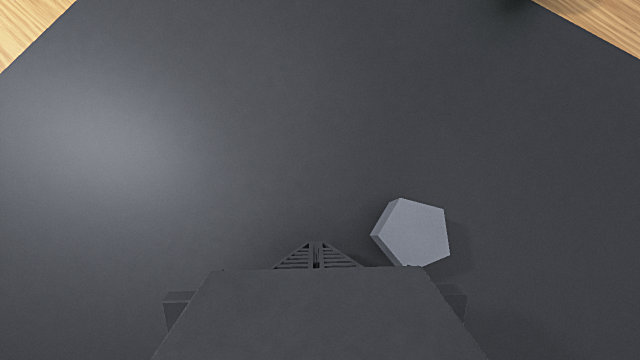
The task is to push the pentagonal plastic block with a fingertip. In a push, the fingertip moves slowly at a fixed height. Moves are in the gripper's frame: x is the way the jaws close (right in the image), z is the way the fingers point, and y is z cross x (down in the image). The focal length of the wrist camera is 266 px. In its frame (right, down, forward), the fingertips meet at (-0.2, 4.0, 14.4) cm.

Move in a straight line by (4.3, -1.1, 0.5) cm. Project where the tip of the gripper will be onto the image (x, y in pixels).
(393, 229)

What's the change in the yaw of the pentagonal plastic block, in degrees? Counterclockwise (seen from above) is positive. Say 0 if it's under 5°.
-15
